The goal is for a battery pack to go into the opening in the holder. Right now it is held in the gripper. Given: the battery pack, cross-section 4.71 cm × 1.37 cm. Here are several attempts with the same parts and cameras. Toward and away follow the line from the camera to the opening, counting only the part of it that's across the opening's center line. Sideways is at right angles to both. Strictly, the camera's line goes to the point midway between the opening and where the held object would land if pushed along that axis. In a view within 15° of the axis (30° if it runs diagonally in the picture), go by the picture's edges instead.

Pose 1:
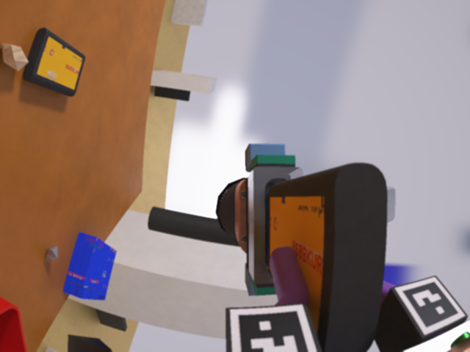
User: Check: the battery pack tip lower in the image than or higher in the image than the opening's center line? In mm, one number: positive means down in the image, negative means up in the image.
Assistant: 2.7
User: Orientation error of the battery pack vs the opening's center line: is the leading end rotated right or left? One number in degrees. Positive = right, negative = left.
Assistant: 0
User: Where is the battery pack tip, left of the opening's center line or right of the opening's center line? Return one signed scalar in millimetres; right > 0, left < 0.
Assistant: -0.1
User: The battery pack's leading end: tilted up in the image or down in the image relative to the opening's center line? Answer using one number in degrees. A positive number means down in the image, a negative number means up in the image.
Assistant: -3

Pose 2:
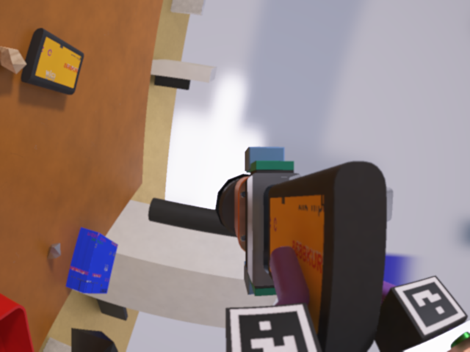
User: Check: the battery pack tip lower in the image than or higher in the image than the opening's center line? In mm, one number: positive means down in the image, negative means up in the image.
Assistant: 0.0
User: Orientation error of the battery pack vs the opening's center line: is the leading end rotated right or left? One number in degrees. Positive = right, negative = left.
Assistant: 0
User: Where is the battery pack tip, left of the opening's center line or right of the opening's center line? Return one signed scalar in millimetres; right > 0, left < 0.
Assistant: 0.0
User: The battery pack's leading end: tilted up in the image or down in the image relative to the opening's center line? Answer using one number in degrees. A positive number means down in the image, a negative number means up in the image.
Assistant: 0

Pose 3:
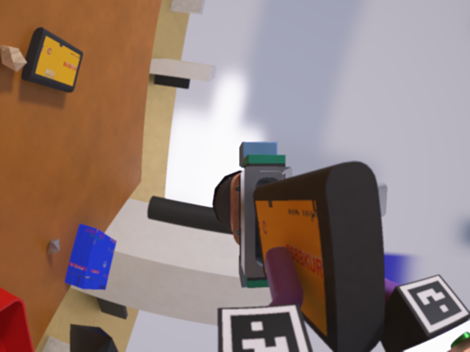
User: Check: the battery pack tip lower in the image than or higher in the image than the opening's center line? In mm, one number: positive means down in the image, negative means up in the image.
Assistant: 3.8
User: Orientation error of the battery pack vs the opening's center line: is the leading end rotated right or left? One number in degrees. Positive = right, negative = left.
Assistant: -4
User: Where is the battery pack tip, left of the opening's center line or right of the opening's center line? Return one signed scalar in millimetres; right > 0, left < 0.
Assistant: -1.1
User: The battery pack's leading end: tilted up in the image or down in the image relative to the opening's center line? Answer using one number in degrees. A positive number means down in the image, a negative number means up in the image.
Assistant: 0

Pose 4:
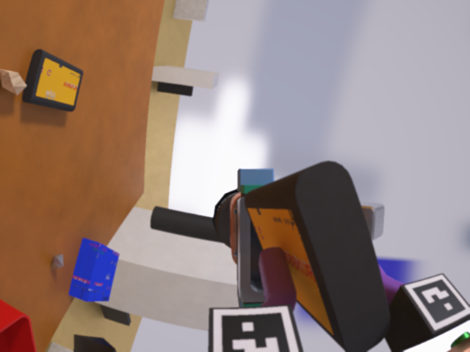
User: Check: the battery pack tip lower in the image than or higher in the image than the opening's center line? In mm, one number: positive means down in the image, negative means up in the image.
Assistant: -10.8
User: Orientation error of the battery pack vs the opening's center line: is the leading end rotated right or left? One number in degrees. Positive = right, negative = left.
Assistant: -3
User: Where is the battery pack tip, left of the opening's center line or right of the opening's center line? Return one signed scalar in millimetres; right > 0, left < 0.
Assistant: 1.0
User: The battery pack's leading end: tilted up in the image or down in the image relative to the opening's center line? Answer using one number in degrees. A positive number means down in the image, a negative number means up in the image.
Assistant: 0

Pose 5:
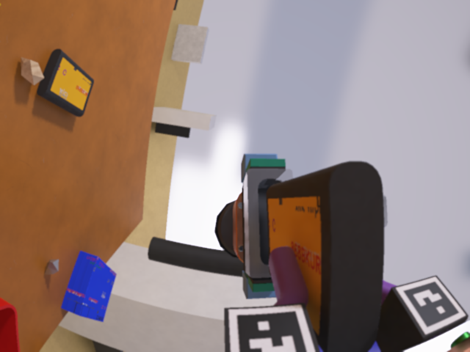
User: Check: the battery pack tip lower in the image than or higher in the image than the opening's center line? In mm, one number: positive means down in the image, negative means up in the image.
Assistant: 7.3
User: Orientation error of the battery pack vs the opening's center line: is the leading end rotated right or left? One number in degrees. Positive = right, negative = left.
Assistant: 0
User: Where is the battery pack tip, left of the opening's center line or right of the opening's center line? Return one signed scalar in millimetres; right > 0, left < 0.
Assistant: 1.4
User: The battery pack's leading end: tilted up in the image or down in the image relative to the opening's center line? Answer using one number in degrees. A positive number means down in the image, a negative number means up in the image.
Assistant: -11

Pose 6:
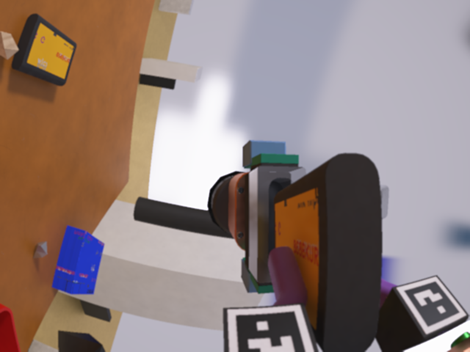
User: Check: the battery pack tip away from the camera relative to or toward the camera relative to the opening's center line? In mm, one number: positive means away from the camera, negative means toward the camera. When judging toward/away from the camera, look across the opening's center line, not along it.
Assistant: 2.6
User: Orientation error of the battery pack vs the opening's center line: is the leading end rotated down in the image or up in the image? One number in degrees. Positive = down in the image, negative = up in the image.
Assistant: 1
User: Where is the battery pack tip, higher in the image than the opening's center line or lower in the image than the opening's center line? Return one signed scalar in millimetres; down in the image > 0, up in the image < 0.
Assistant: 5.5
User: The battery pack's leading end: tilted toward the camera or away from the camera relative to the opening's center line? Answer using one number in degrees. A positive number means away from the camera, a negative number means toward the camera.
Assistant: 8

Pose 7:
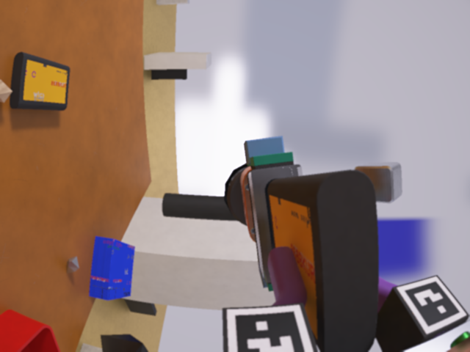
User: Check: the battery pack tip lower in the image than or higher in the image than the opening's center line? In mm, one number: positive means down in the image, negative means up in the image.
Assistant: -0.3
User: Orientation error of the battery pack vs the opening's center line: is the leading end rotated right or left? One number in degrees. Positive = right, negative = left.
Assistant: 0
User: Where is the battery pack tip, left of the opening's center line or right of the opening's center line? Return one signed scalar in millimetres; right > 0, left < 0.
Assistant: -0.1
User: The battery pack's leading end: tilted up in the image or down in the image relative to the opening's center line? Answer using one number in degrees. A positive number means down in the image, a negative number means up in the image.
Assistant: 0
